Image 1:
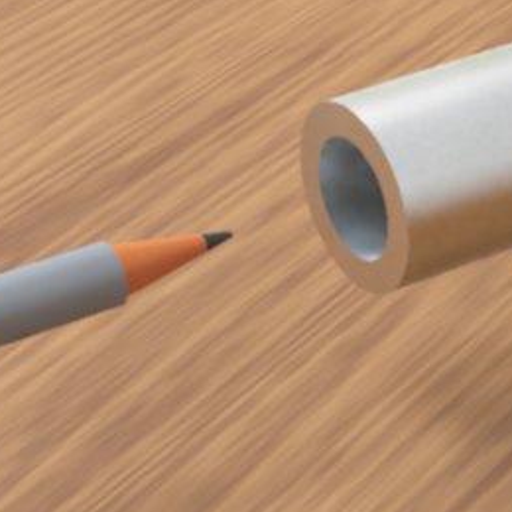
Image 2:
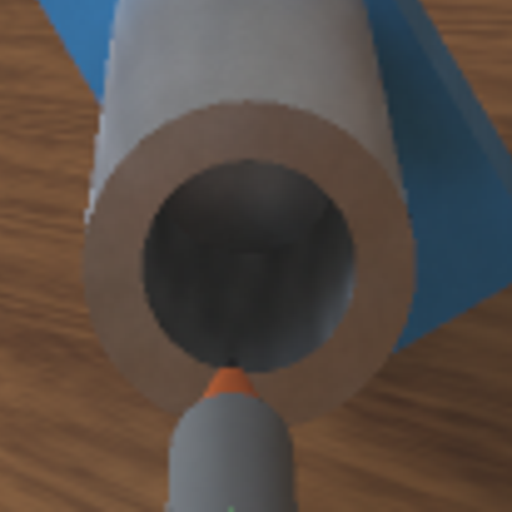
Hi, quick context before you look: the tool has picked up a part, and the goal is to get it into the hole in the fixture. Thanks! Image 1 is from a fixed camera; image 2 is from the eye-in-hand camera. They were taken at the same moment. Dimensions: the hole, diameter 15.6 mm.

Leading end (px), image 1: x=231, y=234
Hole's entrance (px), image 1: x=352, y=198
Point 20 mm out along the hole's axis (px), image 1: x=207, y=247
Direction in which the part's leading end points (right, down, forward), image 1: [0.80, -0.30, 0.51]
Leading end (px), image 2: x=230, y=362
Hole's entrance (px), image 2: x=249, y=266
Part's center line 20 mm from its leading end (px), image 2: x=232, y=481
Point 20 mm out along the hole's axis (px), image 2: x=252, y=367
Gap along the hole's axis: 16 mm
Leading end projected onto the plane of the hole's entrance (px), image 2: x=229, y=283
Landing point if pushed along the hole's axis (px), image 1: x=344, y=196

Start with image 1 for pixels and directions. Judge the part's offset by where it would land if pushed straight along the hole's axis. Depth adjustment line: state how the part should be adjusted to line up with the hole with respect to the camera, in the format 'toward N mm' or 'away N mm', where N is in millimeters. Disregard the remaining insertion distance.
toward 2 mm

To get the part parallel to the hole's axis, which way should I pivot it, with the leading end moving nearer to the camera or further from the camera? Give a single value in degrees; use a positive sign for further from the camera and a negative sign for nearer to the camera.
0

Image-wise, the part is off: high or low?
High

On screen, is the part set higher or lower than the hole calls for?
higher

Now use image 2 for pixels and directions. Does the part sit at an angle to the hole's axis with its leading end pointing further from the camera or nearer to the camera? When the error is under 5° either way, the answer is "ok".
ok
